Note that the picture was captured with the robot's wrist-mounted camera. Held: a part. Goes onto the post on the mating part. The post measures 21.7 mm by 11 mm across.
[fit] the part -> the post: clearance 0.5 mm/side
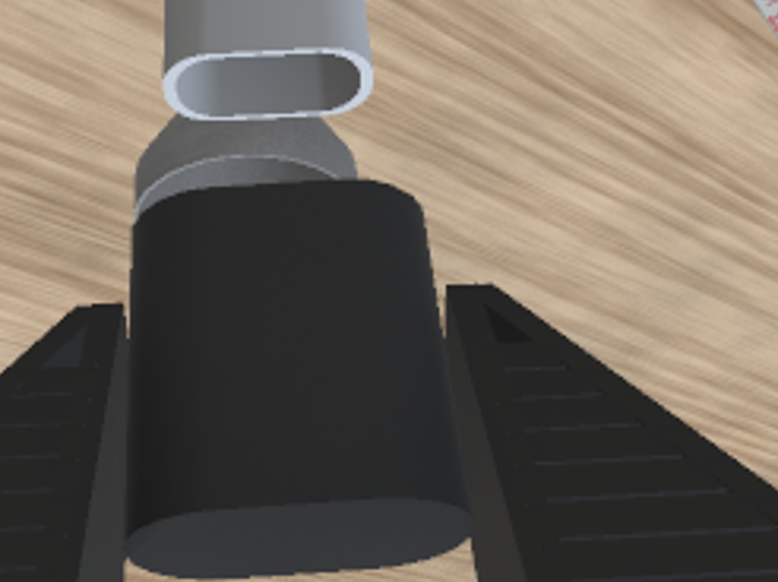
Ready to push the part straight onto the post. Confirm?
Yes. It's lined up and straight, so push it straight on.
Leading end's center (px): (278, 231)
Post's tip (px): (268, 85)
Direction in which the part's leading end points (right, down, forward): [-0.06, -0.77, 0.63]
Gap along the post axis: 17.4 mm
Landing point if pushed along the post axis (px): (270, 85)
